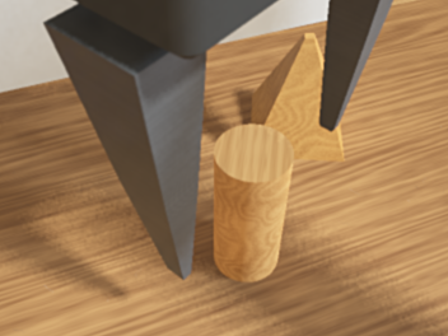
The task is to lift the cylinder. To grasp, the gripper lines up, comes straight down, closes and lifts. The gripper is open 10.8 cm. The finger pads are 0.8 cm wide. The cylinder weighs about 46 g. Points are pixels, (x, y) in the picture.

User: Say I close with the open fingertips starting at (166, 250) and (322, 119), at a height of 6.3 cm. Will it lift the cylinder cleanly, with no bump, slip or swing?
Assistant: Yes.
